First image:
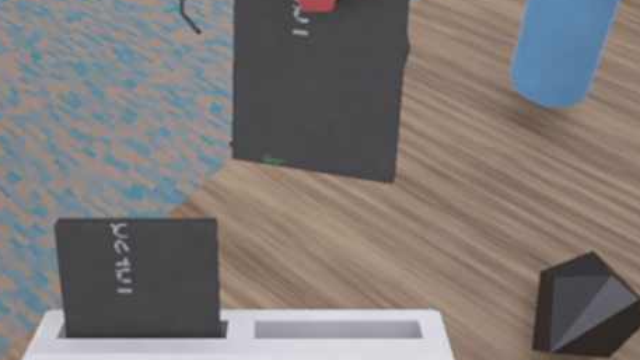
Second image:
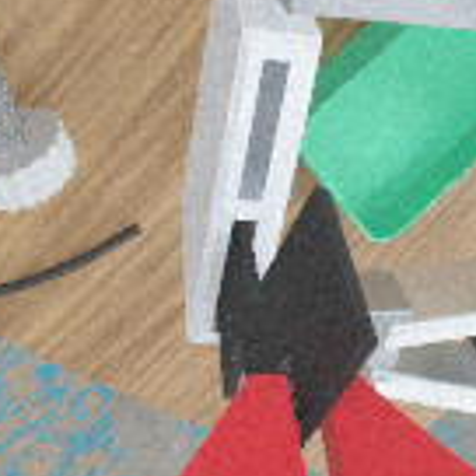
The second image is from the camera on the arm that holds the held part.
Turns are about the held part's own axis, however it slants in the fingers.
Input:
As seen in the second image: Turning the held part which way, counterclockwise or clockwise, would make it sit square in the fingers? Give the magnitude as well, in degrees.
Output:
Counterclockwise, 23°
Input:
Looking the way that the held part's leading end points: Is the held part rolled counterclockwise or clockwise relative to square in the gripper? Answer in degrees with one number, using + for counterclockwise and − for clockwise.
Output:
-23
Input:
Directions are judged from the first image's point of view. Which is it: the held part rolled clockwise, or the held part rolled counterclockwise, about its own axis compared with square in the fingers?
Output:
Clockwise
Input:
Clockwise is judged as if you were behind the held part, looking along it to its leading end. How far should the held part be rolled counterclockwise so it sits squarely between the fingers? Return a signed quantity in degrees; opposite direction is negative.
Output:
23
